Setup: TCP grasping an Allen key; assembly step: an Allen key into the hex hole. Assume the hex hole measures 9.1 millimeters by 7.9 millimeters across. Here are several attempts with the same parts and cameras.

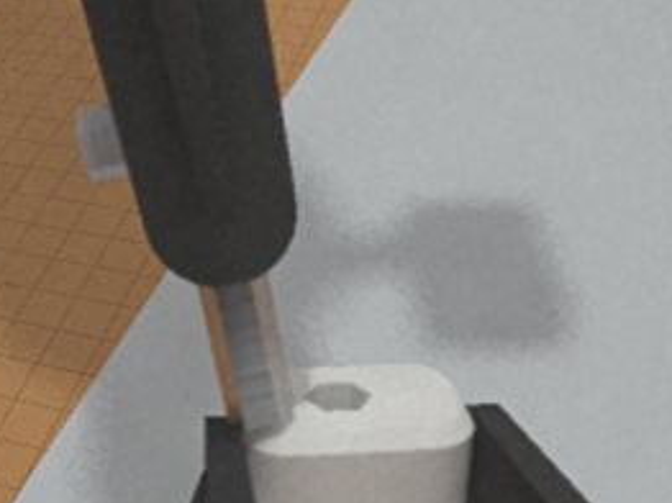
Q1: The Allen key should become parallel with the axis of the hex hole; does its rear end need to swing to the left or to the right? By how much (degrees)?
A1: 11.1° right

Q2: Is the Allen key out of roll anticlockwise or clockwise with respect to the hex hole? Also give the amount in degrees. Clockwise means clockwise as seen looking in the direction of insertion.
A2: 1.5° clockwise

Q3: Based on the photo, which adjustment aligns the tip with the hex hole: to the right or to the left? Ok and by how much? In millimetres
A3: 10 mm right

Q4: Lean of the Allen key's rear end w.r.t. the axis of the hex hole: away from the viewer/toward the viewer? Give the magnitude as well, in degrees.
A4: 1.6° away

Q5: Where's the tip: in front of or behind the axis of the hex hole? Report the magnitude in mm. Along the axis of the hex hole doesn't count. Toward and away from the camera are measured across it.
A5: 8 mm in front
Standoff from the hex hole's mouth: 1 mm

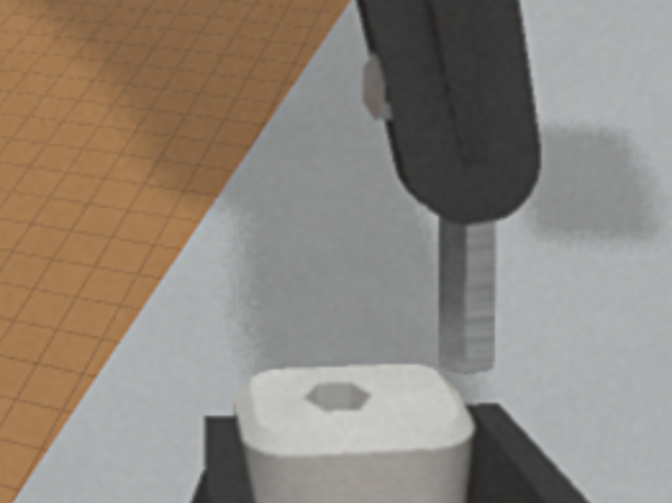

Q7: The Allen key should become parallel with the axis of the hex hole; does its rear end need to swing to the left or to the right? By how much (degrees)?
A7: 3.0° right

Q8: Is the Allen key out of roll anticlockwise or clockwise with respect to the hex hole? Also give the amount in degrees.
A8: 11.7° anticlockwise

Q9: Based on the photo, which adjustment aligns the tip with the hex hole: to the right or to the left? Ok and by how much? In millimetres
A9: 17 mm left

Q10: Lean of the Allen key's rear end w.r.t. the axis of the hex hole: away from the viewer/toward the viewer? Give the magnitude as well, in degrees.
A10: 11.0° away

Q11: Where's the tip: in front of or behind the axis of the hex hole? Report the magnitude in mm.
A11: 9 mm behind
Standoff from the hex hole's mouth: 1 mm

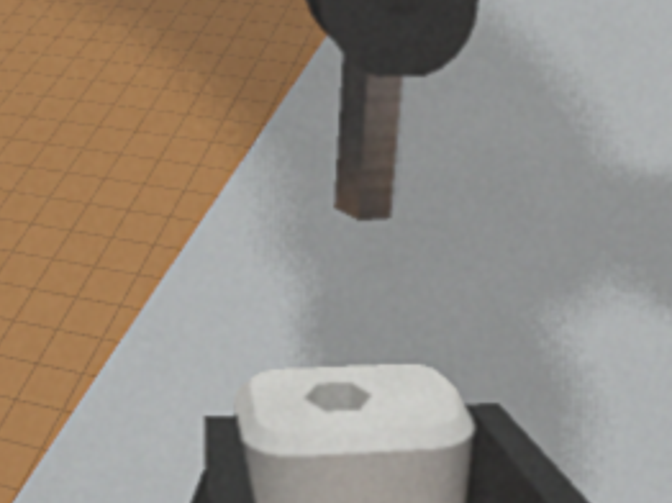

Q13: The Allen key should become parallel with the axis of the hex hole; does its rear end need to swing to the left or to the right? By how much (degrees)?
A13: 2.1° left

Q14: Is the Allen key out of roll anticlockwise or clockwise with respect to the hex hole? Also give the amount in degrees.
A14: 6.5° anticlockwise

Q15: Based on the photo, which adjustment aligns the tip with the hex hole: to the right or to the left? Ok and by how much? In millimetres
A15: 3 mm left

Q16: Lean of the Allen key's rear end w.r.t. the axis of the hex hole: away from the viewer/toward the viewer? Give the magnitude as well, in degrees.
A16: 11.2° toward

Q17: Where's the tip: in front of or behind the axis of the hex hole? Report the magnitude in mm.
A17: 7 mm behind
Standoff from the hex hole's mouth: 24 mm

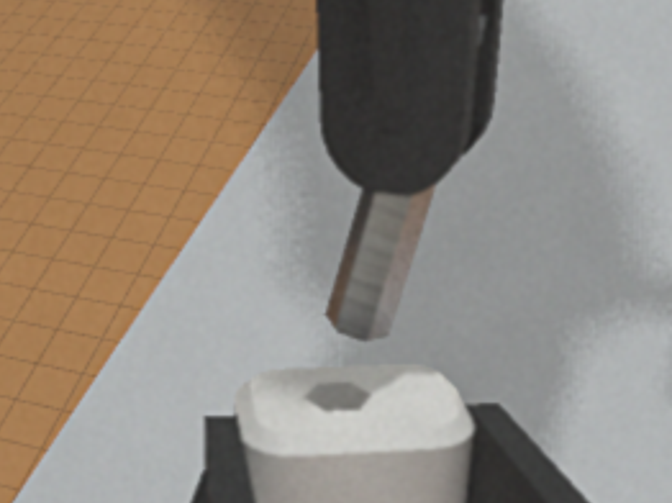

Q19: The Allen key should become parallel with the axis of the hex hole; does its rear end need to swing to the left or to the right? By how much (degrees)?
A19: 14.1° left

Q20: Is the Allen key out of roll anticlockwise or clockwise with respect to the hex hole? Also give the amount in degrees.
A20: 20.8° clockwise

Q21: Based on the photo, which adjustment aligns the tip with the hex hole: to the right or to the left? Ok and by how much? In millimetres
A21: 2 mm left

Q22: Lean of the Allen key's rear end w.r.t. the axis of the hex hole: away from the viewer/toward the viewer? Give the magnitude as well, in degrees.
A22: 2.7° away

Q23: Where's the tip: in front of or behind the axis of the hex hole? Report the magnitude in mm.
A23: 0 mm
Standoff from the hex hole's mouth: 10 mm

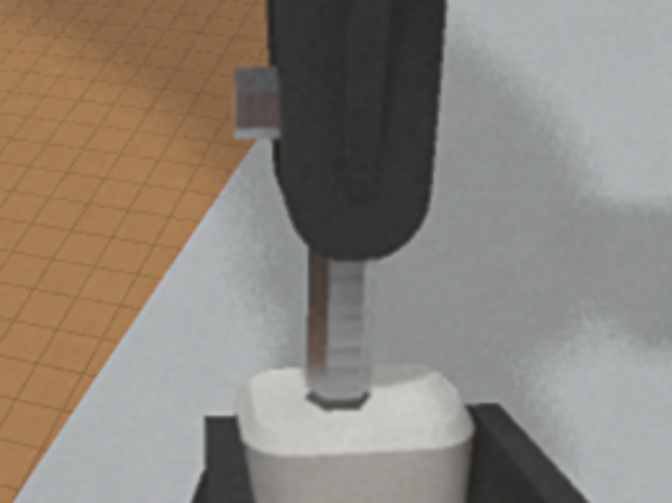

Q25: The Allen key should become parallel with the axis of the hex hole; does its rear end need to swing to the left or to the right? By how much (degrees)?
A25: 0.0°

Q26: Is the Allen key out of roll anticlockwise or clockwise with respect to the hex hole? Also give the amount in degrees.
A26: 0.0°

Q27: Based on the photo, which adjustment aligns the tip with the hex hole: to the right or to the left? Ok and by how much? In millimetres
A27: 0 mm

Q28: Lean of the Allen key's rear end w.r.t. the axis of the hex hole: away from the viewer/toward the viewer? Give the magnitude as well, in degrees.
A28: 0.0°

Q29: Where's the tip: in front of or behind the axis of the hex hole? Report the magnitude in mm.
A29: 0 mm
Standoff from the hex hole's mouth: 1 mm

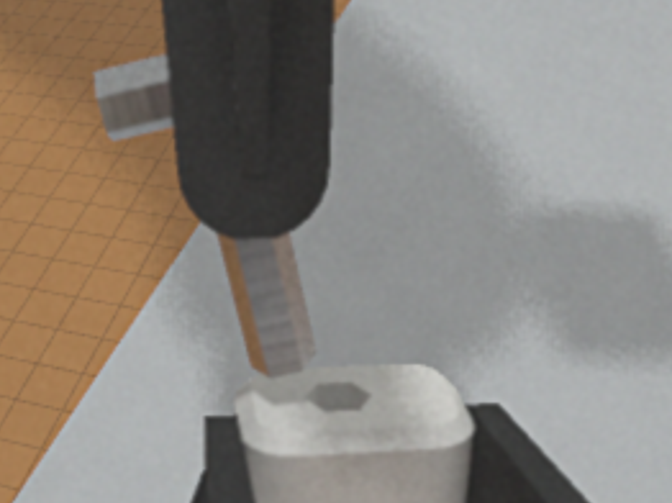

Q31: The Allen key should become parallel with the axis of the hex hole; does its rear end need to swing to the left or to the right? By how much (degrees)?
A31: 12.4° right

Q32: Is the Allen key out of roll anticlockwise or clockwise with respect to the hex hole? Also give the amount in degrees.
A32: 2.0° clockwise

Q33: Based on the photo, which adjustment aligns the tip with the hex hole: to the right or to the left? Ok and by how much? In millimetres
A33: 7 mm right

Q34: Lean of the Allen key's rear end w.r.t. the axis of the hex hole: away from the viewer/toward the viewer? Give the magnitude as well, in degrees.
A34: 3.5° toward

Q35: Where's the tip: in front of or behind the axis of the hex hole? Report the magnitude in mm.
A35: 1 mm in front
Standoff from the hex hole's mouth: 5 mm

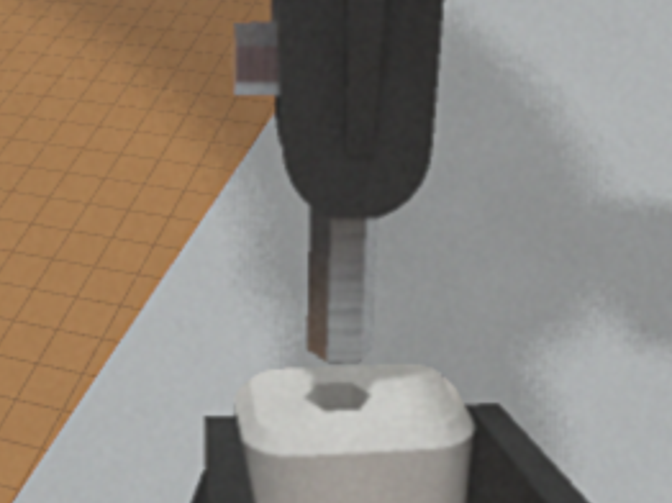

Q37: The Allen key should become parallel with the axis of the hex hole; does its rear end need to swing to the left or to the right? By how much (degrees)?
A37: 0.1° left

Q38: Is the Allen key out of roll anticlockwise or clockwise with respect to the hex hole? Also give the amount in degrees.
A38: 0.0°

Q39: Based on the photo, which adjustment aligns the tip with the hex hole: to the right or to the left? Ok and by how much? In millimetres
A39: 0 mm

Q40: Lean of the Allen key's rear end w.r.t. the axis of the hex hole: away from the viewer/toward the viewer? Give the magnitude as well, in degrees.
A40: 0.2° away

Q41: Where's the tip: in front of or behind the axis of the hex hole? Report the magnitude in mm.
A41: 0 mm
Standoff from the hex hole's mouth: 6 mm

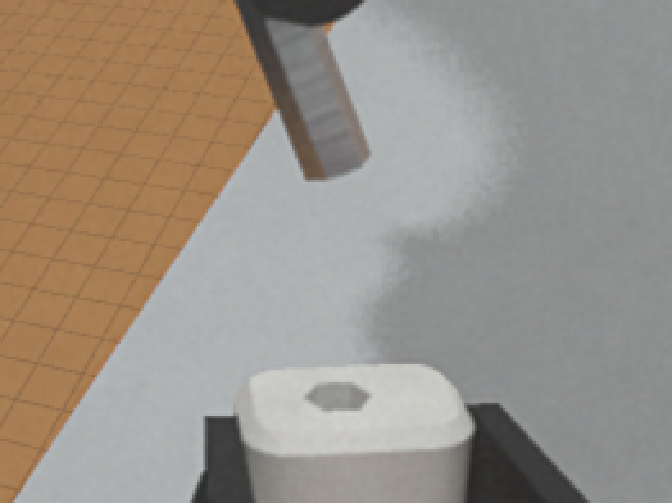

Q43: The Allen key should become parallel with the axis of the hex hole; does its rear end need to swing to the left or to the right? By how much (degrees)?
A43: 21.7° right

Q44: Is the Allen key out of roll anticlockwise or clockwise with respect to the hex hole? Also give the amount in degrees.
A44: 2.7° anticlockwise

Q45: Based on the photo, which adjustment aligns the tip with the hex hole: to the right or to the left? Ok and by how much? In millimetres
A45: 1 mm right

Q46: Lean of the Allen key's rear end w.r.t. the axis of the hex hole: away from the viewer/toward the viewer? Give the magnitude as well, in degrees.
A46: 3.9° away

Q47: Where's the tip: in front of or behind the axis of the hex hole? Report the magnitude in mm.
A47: 1 mm in front
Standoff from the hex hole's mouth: 31 mm
